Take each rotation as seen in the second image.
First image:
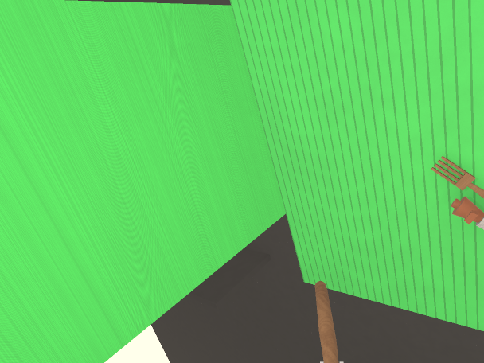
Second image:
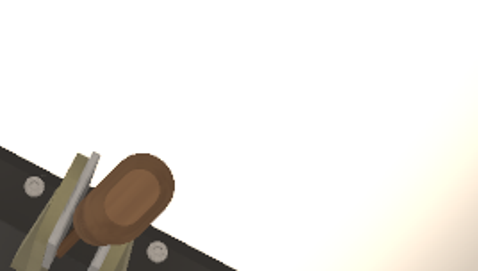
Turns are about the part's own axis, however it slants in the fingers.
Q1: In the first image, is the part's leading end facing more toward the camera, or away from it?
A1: Away

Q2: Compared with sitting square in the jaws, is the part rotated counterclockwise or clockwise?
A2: Clockwise
